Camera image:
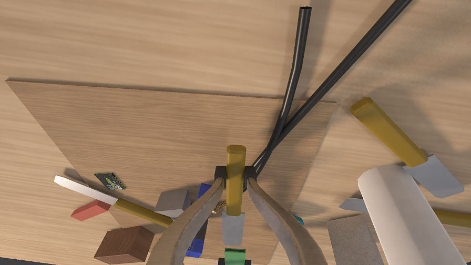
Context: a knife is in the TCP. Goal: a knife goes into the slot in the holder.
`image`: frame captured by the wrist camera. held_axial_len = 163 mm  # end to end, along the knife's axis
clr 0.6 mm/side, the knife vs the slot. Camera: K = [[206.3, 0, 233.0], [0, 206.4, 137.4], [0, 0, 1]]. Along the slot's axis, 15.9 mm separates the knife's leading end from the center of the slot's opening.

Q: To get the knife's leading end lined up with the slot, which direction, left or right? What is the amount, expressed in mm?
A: 4.0 mm right

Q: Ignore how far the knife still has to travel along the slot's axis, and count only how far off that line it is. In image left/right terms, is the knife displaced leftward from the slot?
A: Yes

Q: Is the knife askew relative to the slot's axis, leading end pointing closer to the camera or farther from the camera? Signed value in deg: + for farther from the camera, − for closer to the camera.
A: 0

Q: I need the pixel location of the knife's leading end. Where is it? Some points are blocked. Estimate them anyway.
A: x=232, y=245

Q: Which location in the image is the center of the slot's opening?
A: x=235, y=250

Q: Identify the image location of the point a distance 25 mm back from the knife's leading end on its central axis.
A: x=232, y=235

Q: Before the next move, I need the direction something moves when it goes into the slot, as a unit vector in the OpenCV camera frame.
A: [-0.01, 0.78, 0.63]

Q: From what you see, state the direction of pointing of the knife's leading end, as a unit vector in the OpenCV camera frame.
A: [-0.02, 0.78, 0.62]

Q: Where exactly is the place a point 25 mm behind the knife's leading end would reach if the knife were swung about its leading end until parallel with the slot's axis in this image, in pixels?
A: x=232, y=235

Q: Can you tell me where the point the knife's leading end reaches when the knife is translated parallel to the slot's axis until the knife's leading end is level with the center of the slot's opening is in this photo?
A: x=232, y=251
